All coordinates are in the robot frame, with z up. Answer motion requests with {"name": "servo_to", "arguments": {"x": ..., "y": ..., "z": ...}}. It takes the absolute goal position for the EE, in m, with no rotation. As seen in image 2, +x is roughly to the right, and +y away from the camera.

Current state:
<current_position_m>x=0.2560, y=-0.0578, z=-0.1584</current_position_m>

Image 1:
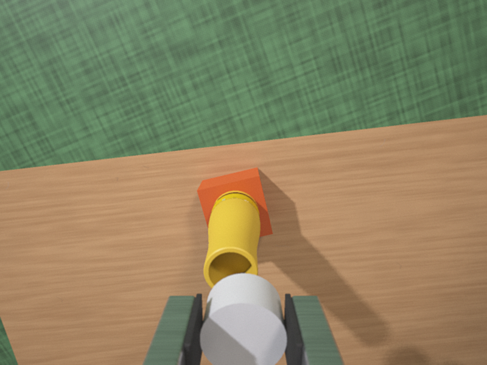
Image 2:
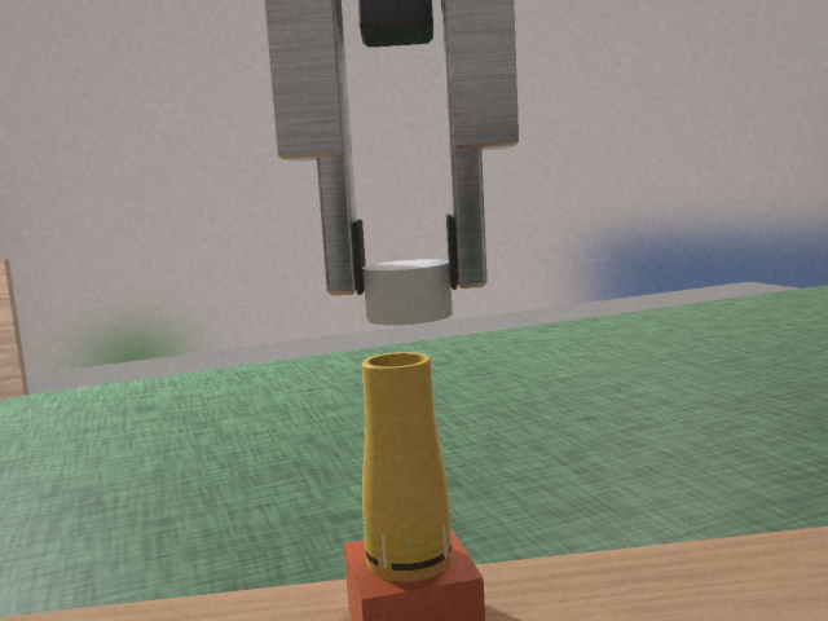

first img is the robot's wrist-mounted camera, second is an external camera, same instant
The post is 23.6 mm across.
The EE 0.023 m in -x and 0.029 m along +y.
{"name": "servo_to", "arguments": {"x": 0.2330, "y": -0.0288, "z": -0.1584}}
